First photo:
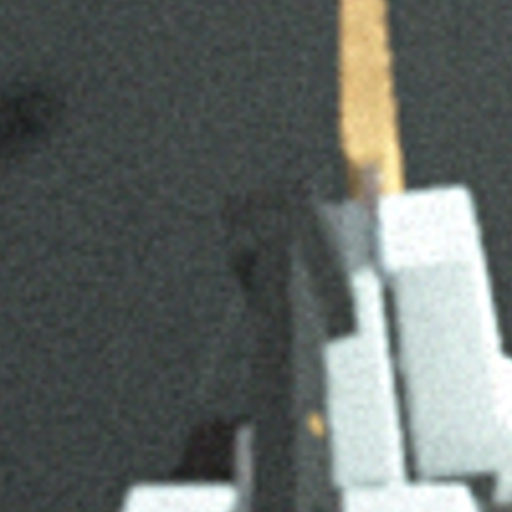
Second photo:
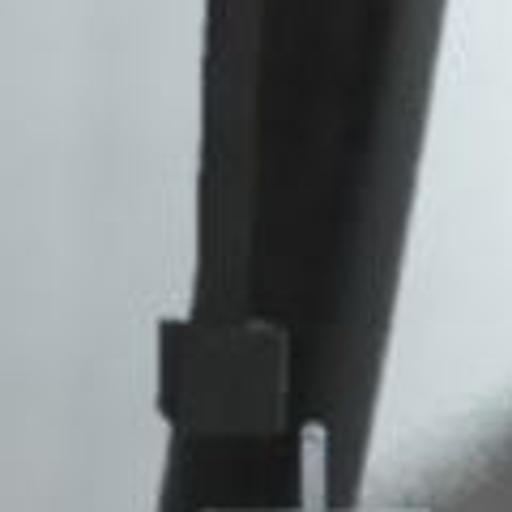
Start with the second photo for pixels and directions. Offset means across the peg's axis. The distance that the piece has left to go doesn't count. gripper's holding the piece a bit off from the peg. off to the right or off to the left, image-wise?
to the left

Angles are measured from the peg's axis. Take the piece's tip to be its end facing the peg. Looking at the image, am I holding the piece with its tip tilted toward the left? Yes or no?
Yes

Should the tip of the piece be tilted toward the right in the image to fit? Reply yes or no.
yes

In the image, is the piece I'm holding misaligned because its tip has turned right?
No

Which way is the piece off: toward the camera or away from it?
Away from the camera, 2.0 mm.

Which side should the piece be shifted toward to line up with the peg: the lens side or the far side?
the lens side

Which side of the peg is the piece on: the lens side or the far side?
the far side
